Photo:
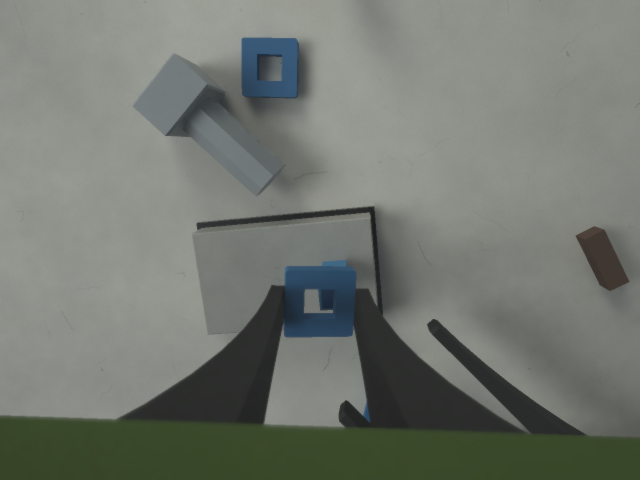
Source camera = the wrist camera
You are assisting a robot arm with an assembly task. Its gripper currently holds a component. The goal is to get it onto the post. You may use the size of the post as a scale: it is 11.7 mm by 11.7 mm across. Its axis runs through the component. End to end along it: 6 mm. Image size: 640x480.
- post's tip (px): (332, 297)
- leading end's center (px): (318, 298)
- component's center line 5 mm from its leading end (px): (319, 303)
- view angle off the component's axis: 21.5°
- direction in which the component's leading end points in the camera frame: [-0.12, -0.23, 0.97]
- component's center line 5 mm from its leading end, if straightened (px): (317, 302)
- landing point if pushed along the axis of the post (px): (319, 294)
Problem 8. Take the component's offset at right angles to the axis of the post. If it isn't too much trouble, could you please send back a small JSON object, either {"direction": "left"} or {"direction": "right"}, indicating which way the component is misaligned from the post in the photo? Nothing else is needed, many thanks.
{"direction": "left"}
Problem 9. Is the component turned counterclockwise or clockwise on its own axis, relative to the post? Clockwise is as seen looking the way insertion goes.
clockwise
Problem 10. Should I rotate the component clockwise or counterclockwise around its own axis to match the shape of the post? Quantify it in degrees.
8.1° counterclockwise
